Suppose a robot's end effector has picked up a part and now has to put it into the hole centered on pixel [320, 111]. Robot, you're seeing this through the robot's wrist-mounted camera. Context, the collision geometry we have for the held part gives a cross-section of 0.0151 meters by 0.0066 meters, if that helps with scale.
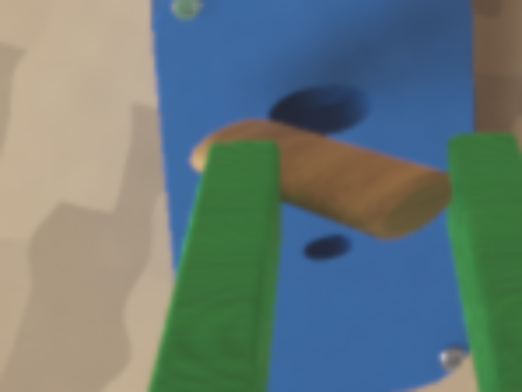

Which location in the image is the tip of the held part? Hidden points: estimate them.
x=230, y=143
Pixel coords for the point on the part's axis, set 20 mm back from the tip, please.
x=320, y=173
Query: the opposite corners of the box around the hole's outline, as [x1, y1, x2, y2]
[268, 84, 372, 137]
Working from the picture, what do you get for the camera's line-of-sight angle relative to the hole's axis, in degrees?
26
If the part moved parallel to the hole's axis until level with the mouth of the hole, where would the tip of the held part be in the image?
x=224, y=113
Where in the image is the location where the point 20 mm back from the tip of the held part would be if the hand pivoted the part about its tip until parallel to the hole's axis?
x=245, y=213
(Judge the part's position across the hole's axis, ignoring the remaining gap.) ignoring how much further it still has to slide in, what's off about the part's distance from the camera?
it's too close
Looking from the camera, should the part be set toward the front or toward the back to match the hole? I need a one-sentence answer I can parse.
It should be set toward the back.
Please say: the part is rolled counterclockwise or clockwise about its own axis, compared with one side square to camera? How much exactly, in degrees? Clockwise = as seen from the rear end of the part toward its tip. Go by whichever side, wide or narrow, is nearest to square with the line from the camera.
31 degrees counterclockwise
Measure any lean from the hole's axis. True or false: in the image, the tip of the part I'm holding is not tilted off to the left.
False
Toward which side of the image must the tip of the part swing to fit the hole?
Right
